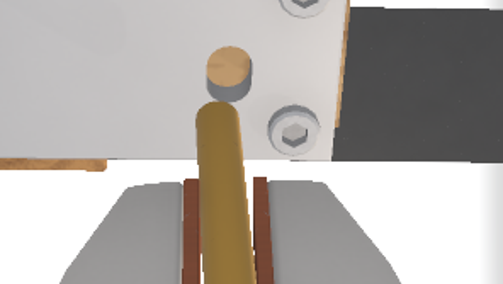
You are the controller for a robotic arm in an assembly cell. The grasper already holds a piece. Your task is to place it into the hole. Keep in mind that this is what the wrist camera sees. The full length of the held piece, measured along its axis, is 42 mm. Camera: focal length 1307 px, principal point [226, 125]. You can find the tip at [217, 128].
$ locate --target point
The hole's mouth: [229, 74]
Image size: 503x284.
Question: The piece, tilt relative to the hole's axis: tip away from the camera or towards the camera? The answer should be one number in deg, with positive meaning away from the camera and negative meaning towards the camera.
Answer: 0
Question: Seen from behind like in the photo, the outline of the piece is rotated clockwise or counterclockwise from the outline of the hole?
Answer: counterclockwise
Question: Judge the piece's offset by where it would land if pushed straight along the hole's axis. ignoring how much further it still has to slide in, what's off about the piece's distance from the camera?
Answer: it's too far
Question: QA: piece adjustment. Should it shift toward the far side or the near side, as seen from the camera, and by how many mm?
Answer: Near side, 2.4 mm
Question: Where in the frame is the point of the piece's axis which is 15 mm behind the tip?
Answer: [222, 196]
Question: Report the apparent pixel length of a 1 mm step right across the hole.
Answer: 7.8
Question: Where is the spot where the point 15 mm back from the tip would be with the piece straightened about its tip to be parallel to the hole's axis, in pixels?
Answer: [222, 196]
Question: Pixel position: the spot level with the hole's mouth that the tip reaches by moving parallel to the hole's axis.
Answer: [215, 92]
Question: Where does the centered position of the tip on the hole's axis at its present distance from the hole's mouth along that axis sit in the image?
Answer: [232, 110]
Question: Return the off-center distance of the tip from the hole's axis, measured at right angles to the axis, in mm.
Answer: 3.1
